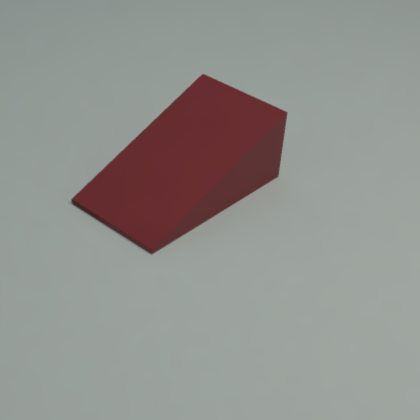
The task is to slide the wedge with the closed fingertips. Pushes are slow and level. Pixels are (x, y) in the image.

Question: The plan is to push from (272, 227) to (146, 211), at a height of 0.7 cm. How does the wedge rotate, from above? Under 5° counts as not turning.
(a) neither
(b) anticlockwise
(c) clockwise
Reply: c
